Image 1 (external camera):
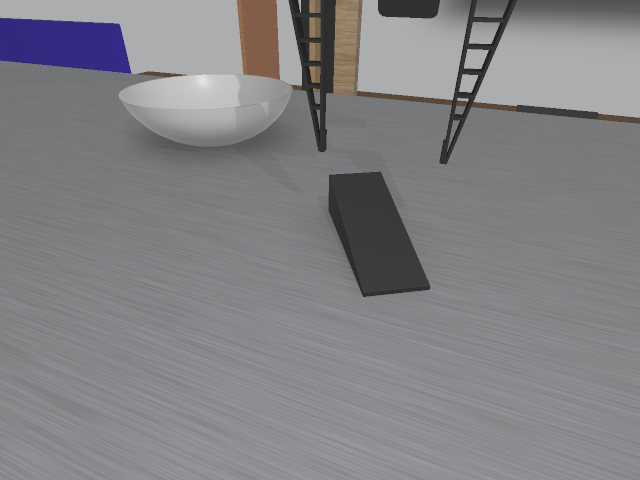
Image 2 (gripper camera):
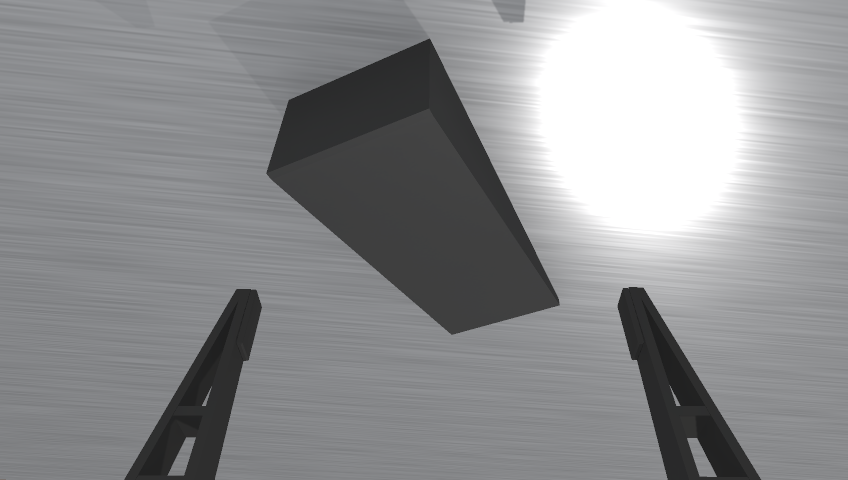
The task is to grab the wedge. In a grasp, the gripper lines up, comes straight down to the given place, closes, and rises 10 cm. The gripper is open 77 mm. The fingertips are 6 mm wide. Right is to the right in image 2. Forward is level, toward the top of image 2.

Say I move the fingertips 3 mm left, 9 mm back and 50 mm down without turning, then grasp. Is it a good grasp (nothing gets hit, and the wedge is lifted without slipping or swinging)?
Yes.

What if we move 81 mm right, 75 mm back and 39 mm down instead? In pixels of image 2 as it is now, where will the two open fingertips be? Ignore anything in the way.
(559, 355) and (786, 355)
